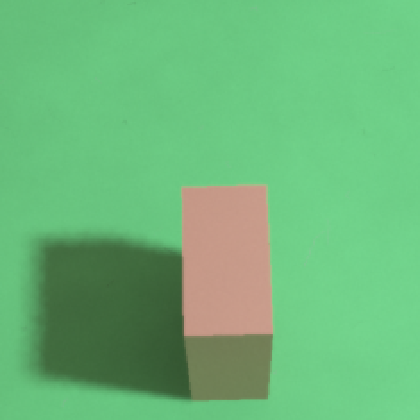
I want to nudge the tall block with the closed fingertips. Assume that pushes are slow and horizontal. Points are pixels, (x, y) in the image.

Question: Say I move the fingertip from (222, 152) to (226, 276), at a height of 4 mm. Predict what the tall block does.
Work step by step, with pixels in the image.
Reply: In the image, it goes mostly down.
The center of mass is at (227, 299). Projected to the push's height, it's at (228, 329).
The push's line passes through the center of mass.
Pushing down, through the center of mass, slides it with almost no turn.
Answer: It slides along with almost no turn.
